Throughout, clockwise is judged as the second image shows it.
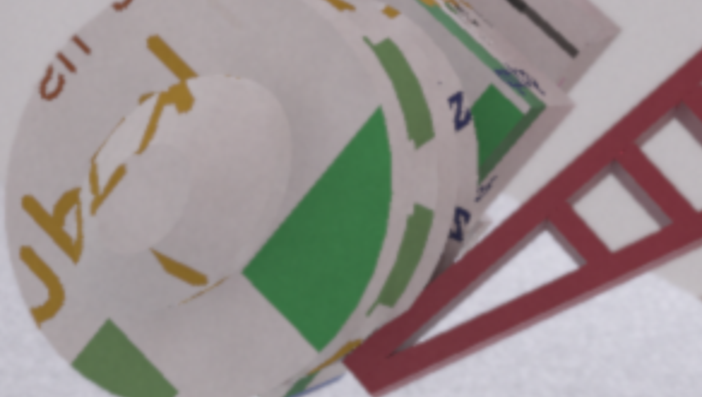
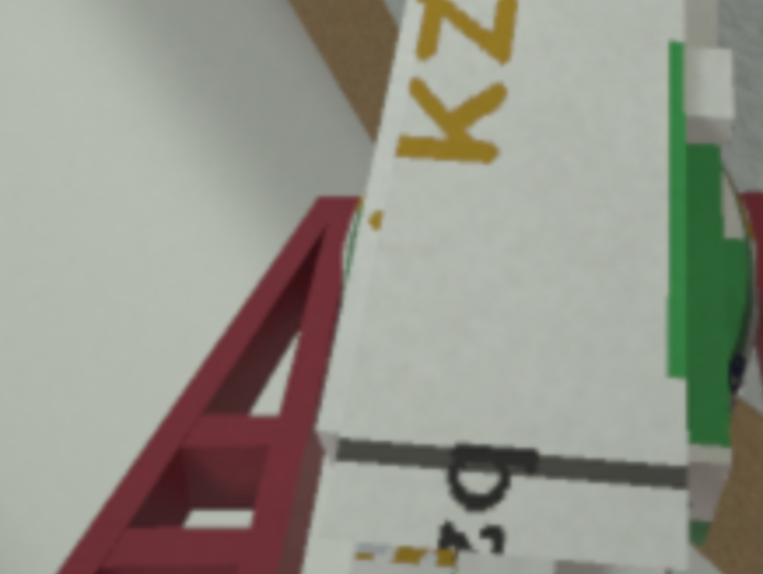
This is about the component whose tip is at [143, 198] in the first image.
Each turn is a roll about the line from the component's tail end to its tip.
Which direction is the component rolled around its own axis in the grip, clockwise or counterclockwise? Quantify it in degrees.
5° clockwise
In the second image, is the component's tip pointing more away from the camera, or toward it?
away
